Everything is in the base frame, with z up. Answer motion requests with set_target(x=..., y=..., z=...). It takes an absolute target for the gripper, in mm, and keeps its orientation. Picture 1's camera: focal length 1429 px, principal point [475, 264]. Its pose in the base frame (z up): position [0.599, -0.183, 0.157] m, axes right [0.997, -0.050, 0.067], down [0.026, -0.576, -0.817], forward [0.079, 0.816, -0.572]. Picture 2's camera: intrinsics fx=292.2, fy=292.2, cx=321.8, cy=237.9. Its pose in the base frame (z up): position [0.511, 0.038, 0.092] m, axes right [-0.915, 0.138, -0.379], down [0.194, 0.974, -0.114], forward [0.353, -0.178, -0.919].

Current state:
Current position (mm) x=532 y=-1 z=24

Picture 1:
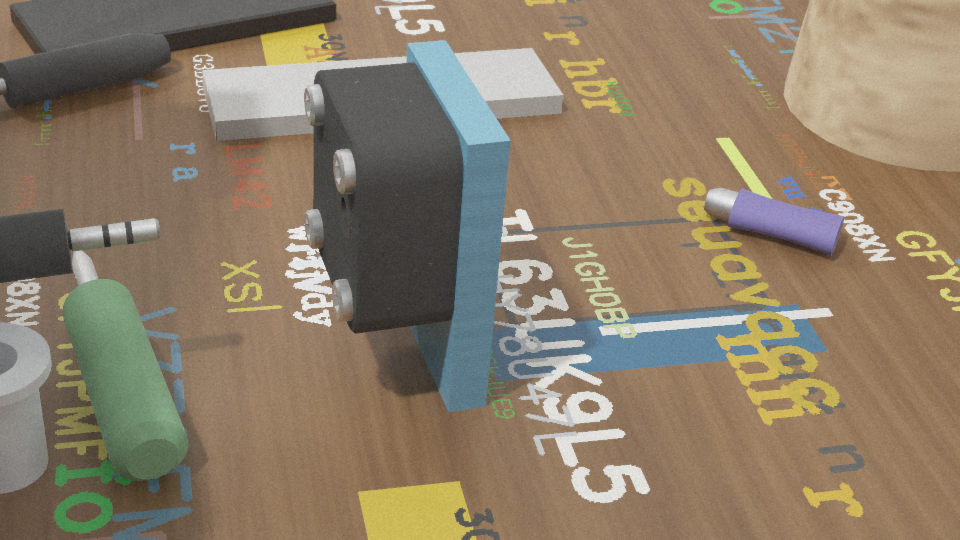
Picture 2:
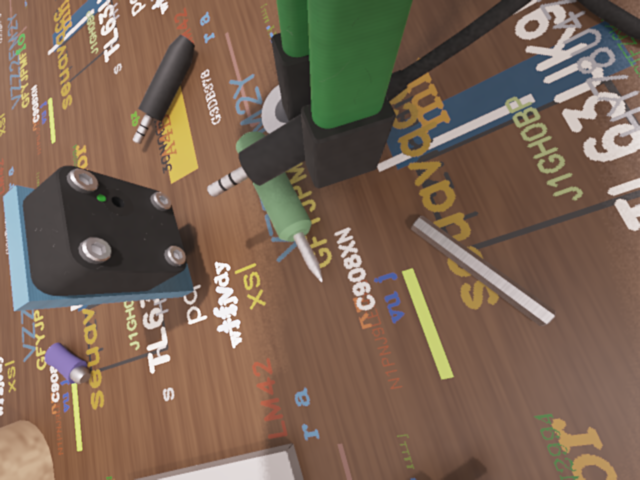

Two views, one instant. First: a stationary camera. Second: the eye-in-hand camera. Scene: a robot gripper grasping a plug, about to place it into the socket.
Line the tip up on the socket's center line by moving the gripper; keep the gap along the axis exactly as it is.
set_target(x=535, y=-11, z=31)

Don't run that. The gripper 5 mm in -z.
set_target(x=532, y=-1, z=19)
